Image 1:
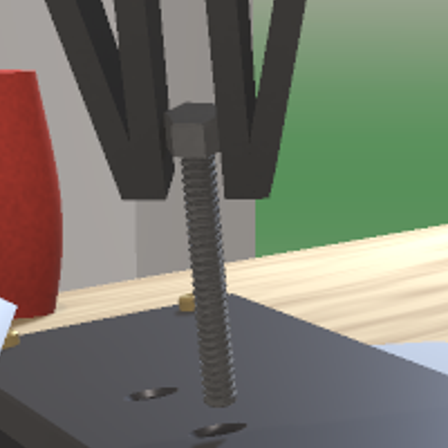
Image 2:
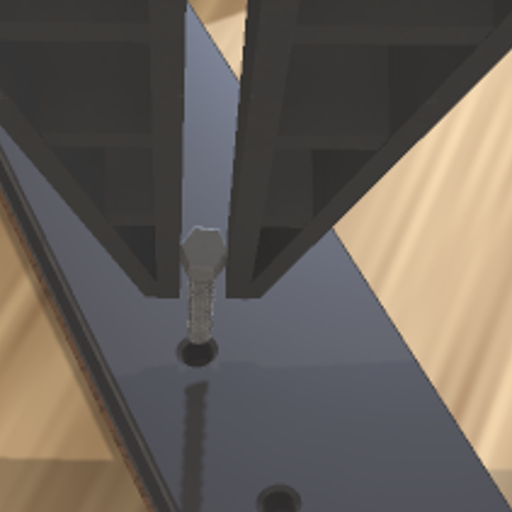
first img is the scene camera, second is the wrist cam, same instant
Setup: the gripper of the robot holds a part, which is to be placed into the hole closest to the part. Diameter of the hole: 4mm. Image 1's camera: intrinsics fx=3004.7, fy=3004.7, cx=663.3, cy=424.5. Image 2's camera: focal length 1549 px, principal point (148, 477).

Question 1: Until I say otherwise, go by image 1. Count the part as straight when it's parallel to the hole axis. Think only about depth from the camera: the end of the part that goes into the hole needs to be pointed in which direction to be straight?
Toward the camera

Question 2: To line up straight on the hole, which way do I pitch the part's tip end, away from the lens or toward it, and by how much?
Toward the lens, 19°

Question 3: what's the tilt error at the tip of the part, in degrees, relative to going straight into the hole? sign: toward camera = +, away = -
-19°

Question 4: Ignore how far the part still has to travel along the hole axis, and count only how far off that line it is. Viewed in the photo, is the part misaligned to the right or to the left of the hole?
Right

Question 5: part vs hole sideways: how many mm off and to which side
0.6 mm, right

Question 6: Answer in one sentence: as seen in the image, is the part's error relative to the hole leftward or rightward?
Its error is rightward.

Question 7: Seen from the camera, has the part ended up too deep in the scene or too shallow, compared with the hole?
Too deep

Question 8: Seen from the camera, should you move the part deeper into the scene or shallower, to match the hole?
Shallower

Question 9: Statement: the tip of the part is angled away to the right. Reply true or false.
false
